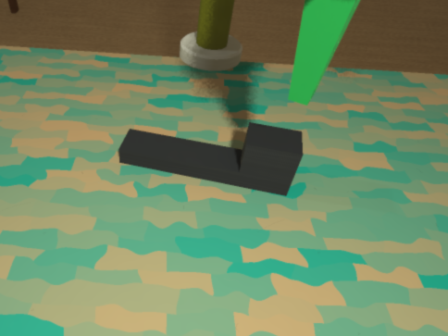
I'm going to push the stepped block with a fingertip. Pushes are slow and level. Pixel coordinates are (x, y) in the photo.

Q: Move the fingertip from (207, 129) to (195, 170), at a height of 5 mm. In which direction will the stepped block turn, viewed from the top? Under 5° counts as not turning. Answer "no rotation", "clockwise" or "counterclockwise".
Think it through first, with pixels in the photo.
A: In the photo, it goes mostly down.
The center of mass is at (225, 157). Projected to the push's height, it's at (223, 167).
The push's line passes left of the center of mass.
Pushing down, left of the center of mass, turns it counterclockwise.
Answer: counterclockwise
